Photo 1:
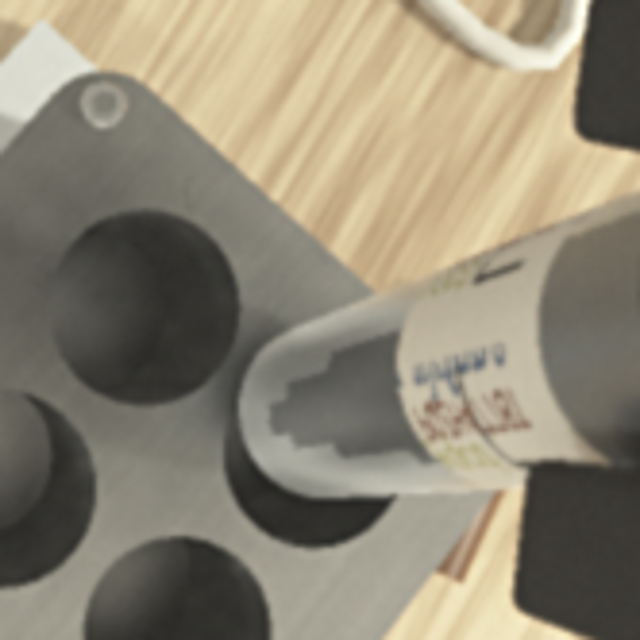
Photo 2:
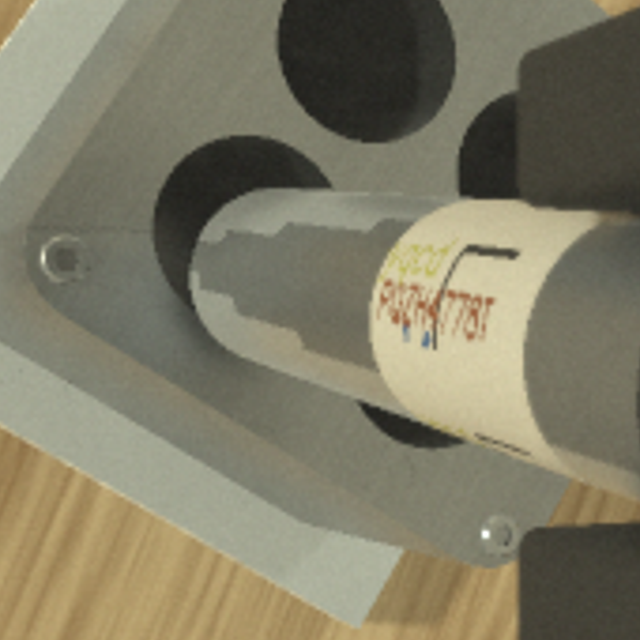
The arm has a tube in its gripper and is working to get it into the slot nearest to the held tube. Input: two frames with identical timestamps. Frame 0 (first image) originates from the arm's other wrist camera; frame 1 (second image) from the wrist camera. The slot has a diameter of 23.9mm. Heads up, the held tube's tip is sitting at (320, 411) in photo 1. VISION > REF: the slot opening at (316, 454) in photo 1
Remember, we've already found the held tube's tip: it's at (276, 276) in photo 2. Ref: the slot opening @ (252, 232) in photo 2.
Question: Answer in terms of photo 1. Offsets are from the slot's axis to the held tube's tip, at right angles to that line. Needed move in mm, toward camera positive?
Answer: -2 mm
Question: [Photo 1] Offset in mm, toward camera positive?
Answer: 2 mm
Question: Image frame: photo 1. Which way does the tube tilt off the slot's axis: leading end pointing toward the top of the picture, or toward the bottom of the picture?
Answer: Down
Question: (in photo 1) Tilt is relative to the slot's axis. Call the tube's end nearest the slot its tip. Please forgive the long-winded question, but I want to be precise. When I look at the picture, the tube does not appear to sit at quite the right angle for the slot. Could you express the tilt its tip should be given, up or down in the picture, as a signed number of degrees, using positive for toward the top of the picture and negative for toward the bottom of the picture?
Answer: +6°
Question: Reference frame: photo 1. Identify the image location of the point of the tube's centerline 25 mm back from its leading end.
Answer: (383, 397)
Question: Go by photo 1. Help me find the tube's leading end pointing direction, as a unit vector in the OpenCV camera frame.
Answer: [-0.48, 0.11, 0.87]
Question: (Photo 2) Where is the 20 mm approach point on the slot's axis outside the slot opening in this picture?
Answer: (304, 220)
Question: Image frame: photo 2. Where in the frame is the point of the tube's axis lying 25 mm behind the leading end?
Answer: (346, 290)
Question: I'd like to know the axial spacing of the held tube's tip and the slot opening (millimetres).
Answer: 5 mm
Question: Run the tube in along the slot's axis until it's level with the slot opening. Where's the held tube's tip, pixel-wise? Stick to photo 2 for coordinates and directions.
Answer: (263, 277)
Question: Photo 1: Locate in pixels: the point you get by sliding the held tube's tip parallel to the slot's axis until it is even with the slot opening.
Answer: (310, 409)
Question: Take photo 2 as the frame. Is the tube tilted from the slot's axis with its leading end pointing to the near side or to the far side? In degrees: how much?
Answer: Far side, 2°
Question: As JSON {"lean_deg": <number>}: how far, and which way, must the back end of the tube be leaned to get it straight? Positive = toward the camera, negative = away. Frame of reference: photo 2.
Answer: {"lean_deg": -2}
